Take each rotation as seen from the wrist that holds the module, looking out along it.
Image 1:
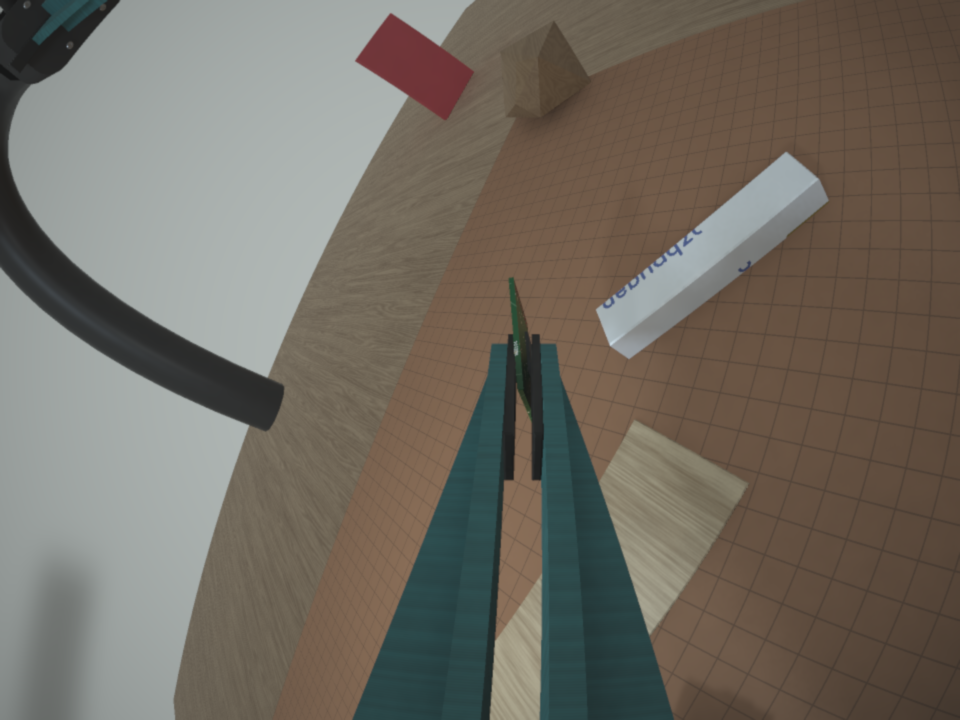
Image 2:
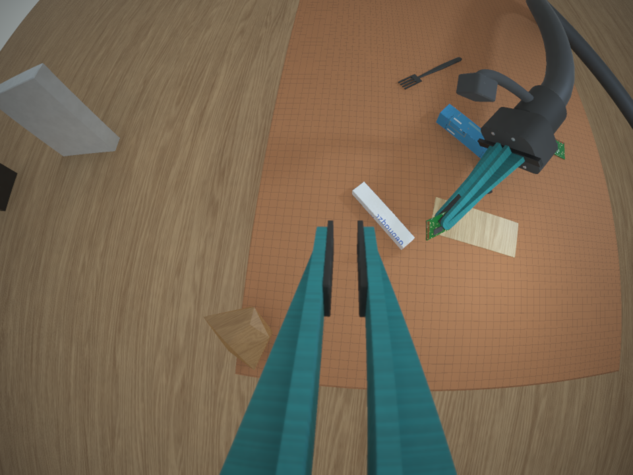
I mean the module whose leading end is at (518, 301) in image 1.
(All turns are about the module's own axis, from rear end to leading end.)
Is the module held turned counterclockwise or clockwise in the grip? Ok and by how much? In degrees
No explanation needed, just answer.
9° counterclockwise
